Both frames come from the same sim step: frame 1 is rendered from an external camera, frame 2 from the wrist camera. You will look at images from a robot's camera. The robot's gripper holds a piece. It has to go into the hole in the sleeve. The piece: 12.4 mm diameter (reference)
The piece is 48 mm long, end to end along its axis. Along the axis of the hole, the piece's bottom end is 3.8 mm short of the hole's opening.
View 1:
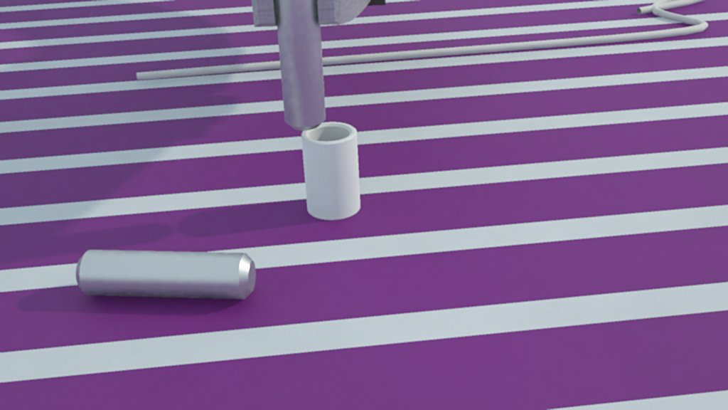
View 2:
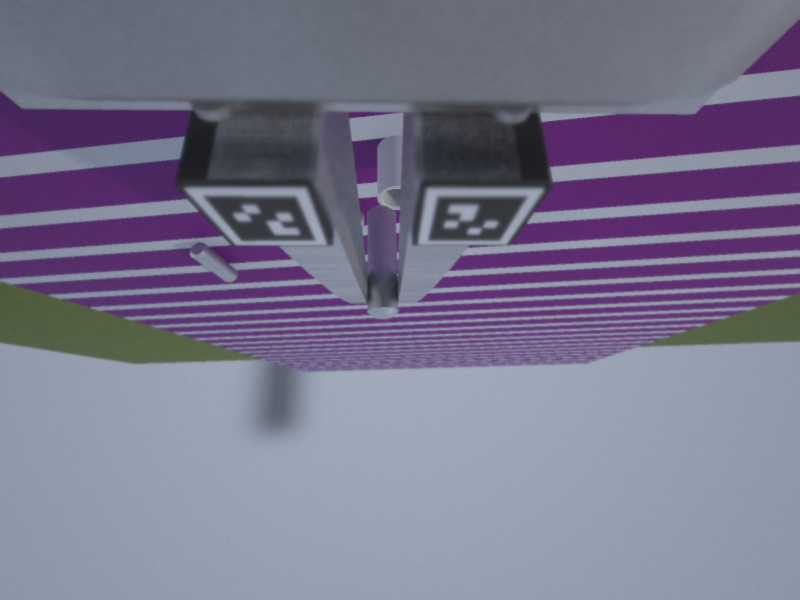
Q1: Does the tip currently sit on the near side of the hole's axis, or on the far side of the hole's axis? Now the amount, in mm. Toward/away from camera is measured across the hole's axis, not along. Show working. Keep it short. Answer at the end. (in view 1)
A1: View 1: tip at (305, 124), hole at (328, 132)
View 2: tip at (381, 210), hole at (396, 199)
Let g be the gap along the axis, d the offset away from view 1's camera, and s the offset to the right in view 1
s ≈ -7.0 mm
In view 1 it looks 2.6 mm out along the axis: 0.92 g + 0.38 d + 0.01 s = 2.6
In view 2 it looks 4.7 mm out along the axis: 0.82 g - 0.57 d - 0.05 s = 4.7
Solving: g = 3.8 mm, d = -2.2 mm
Answer: near side, 2.2 mm

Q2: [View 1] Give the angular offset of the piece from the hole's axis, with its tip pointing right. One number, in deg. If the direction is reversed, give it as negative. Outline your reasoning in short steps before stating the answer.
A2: Tip at (305, 124)
30 mm back along its center line: (299, 28)
If it were straight, that would be at (298, 28)
The difference has a component of 1.0 px right
At about 3.48 px/mm, that's 1.0 / 3.48 = 0.3 mm
Its tail end leans asin(0.3 / 30) = 1° that way, so its tip points left
Answer: -1

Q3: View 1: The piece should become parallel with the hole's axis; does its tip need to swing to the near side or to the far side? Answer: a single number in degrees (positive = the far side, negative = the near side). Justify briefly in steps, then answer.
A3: If it were straight, the piece would be seen about 68° from end-on
It's seen about 67° from end-on
Its tail end leans 68 - 67 = 1° to the near side, so its tip points to the far side
Answer: -1
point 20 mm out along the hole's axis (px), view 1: (324, 70)
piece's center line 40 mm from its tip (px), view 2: (382, 297)
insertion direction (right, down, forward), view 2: [-0.01, -0.95, 0.31]
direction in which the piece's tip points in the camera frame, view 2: [-0.03, -0.96, 0.29]
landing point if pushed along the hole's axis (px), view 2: (381, 203)
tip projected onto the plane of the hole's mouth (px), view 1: (306, 136)

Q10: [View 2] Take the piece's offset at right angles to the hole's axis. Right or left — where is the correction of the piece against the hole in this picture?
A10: Right
